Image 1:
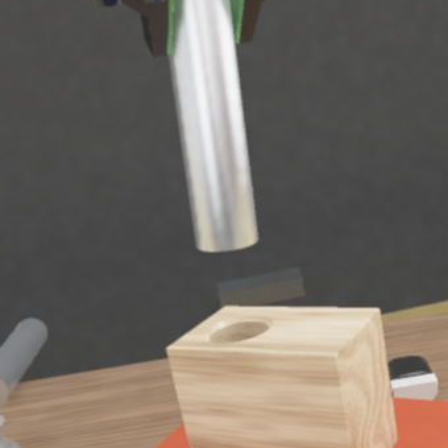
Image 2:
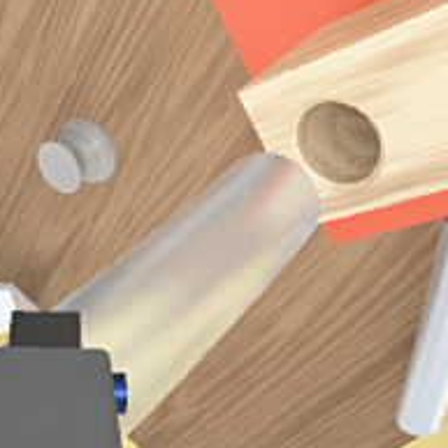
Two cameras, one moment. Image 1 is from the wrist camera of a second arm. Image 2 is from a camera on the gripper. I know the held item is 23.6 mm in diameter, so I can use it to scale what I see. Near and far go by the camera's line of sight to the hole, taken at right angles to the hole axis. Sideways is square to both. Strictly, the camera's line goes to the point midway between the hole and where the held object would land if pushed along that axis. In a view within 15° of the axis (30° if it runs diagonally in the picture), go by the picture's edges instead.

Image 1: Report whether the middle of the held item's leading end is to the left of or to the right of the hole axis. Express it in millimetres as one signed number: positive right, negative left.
2
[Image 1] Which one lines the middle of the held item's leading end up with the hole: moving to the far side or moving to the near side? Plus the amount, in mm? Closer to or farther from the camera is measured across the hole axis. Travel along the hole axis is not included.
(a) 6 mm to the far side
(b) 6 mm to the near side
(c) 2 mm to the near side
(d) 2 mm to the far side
c
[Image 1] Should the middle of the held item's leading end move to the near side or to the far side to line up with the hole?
Near side
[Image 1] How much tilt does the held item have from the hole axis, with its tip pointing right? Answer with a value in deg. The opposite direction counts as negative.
-4
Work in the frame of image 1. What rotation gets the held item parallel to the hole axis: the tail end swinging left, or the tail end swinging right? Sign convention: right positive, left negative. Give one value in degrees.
-4
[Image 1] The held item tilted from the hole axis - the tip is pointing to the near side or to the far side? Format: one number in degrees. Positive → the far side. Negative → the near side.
1
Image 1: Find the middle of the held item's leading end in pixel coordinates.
(227, 242)
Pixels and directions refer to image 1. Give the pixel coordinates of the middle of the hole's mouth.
(238, 328)
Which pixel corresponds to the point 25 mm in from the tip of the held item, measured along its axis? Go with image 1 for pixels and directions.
(218, 178)
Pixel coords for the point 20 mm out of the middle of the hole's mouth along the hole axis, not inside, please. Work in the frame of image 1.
(228, 280)
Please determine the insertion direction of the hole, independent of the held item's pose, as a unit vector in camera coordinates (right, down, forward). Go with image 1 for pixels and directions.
[0.16, 0.94, 0.30]
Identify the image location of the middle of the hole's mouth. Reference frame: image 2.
(334, 146)
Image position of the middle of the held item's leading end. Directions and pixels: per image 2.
(271, 199)
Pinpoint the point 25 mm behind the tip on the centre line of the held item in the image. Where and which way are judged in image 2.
(217, 254)
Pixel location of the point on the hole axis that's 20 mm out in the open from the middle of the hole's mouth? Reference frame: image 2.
(301, 182)
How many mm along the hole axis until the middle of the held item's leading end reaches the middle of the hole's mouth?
35 mm
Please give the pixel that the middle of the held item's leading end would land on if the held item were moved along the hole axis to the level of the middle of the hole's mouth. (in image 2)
(333, 136)
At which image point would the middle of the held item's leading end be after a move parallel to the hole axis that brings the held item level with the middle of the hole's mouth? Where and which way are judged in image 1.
(244, 325)
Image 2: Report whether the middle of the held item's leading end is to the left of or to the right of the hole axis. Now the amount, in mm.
2 mm left
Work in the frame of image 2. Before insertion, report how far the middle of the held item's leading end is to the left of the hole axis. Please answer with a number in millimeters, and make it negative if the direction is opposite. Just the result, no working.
2
